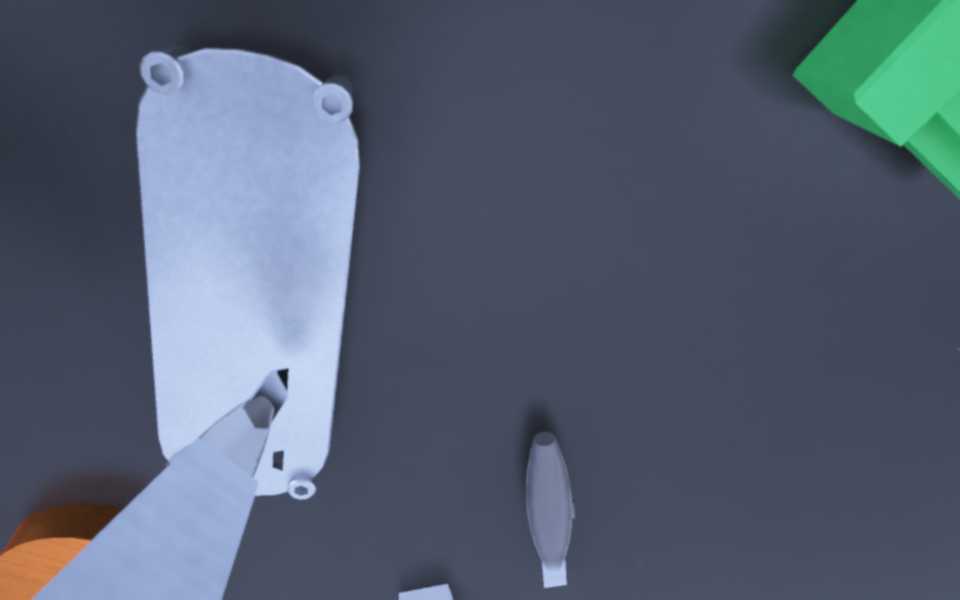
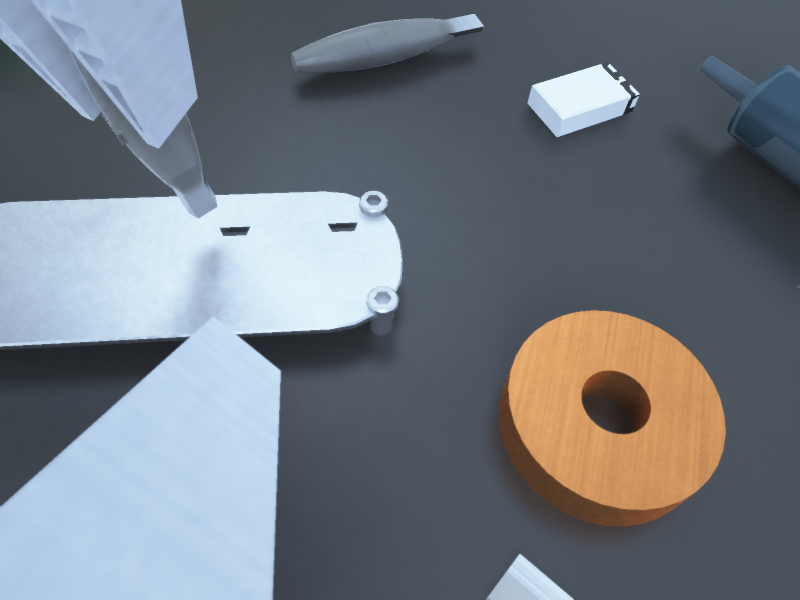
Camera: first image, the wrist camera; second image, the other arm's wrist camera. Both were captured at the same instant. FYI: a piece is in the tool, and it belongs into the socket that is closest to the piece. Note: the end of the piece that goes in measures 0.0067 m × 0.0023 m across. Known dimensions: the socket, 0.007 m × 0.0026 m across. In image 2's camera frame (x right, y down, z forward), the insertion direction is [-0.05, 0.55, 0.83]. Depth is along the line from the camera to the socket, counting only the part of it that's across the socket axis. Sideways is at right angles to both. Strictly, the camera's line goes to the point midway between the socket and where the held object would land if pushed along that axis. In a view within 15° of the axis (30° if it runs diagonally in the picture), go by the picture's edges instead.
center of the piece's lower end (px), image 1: (276, 383)
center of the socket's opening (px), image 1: (282, 379)
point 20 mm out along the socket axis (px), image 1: (263, 444)
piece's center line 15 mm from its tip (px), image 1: (248, 424)
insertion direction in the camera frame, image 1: [-0.09, -0.52, 0.85]
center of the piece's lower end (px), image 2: (205, 209)
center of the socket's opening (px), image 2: (234, 231)
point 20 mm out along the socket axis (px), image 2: (219, 168)
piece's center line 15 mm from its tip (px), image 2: (180, 169)
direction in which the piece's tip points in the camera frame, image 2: [0.06, 0.40, 0.91]
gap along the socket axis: 8 mm
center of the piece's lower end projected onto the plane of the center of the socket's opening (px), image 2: (211, 231)
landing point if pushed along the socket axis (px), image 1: (283, 361)
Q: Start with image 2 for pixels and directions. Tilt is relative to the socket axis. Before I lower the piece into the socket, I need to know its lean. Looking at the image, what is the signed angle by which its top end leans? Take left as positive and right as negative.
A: 9°
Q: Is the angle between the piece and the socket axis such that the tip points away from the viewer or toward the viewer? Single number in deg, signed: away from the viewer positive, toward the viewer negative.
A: +7
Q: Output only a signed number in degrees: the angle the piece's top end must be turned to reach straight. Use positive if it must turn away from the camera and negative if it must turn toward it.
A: 7
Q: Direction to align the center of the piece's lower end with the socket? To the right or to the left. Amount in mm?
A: 5 mm right
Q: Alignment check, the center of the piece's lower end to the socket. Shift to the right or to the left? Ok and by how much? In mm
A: 5 mm right
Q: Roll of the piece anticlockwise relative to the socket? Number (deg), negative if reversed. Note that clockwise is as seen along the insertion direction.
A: +32
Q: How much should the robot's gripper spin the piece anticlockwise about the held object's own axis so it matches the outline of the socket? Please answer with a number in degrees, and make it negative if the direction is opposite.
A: -32
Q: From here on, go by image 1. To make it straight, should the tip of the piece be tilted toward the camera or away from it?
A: The tip should be tilted 5° toward the camera.
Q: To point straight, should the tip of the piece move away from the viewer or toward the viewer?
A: toward
